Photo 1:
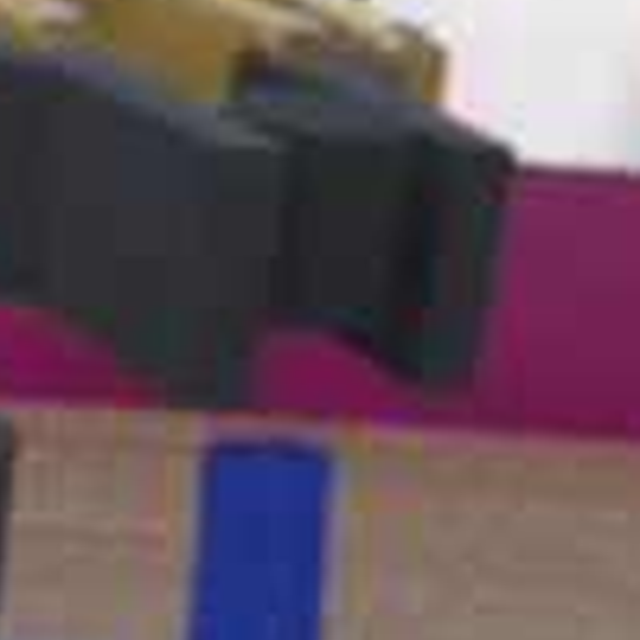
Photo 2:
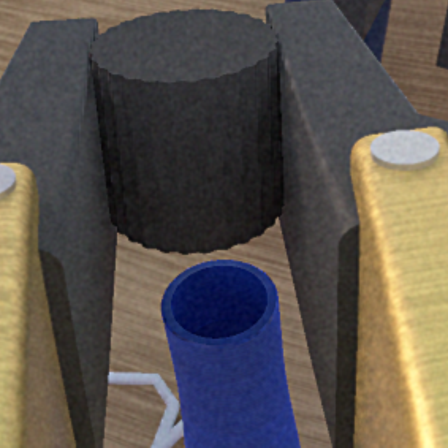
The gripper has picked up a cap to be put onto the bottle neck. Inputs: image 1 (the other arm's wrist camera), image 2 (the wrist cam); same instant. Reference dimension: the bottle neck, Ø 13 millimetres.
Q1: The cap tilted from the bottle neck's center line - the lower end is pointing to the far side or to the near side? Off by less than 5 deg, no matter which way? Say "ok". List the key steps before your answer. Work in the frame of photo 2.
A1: Lower end at (196, 204)
10 mm back along its center line: (189, 118)
If it were straight, that would be at (184, 130)
The difference has a component of 13.7 px to the far side
At about 6.61 px/mm, that's 13.7 / 6.61 = 2.1 mm
Its top leans asin(2.1 / 10) = 12° that way, so its lower end points to the near side
=> Near side
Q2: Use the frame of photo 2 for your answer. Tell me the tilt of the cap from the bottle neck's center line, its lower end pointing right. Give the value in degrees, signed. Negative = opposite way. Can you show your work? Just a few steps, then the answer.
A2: Lower end at (196, 204)
10 mm back along its center line: (189, 118)
If it were straight, that would be at (184, 130)
The difference has a component of 6.8 px right
At about 10.5 px/mm, that's 6.8 / 10.5 = 0.6 mm
Its top leans asin(0.6 / 10) = 3° that way, so its lower end points left
=> -3
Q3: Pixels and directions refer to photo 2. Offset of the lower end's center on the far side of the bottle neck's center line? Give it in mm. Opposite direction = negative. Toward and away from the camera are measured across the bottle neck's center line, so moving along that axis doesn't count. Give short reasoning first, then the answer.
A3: Photo 2: lower end at (196, 204), bottle neck at (219, 300)
Photo 1: lower end at (293, 302), bottle neck at (267, 448)
Let g be the gap along the axis, d the offset away from photo 2's camera, and s the offset to the right in photo 2
s ≈ -0.7 mm
In photo 2 it looks 10.2 mm out along the axis: 0.63 g + 0.77 d = 10.2
In photo 1 it looks 14.0 mm out along the axis: 0.98 g - 0.15 d - 0.1 s = 14.0
Solving: g = 14.4 mm, d = 1.4 mm
=> 1.4
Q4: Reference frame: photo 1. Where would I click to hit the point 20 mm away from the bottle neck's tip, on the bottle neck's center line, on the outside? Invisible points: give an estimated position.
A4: (282, 240)
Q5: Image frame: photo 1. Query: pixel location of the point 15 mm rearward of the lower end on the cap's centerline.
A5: (315, 146)
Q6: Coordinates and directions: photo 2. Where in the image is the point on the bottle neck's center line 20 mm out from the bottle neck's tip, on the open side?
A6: (199, 172)
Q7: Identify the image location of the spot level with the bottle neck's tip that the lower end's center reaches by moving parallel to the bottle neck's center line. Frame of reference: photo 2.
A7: (210, 292)
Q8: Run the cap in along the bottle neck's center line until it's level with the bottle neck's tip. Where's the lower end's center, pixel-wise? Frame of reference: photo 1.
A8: (282, 451)
